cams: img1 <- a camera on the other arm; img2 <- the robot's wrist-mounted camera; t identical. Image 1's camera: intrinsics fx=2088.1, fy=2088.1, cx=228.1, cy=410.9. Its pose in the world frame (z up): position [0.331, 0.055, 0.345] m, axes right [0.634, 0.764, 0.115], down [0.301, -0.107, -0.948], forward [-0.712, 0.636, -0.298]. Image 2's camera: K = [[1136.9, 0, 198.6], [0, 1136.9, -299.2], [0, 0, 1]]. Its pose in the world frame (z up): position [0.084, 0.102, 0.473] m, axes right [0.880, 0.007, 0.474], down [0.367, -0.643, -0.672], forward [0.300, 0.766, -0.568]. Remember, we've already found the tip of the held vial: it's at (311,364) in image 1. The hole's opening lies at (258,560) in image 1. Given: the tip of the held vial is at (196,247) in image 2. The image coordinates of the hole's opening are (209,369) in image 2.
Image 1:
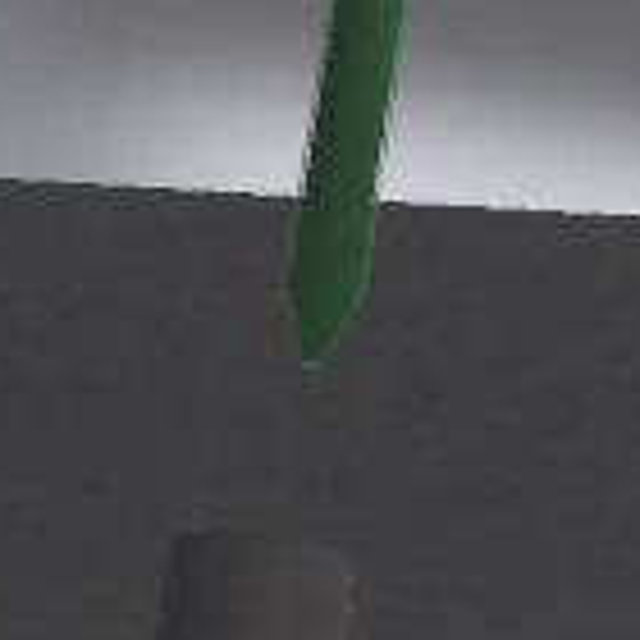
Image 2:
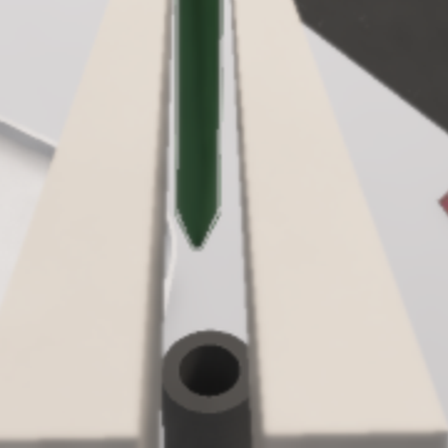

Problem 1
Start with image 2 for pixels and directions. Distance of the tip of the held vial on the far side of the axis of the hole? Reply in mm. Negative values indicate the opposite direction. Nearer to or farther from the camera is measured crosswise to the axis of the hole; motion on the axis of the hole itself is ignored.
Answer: 5.3

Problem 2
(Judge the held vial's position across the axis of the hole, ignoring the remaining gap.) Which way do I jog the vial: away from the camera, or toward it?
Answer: toward

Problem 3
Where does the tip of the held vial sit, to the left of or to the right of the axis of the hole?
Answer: left

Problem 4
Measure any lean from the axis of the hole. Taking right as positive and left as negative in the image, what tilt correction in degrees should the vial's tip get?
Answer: 2°

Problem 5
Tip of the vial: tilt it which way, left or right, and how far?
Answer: 2° to the right
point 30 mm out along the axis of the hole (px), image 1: (290,276)
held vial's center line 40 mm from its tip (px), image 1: (365,26)
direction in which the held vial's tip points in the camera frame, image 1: [-0.16, 0.92, -0.34]
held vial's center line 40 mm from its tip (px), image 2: (198,52)
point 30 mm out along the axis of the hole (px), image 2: (206,235)
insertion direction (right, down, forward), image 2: [0.02, 0.96, 0.28]
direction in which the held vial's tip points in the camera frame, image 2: [-0.01, 0.97, 0.24]
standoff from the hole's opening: 22.6 mm
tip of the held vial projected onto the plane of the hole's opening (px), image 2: (199,346)
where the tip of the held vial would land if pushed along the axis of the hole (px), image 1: (288,577)
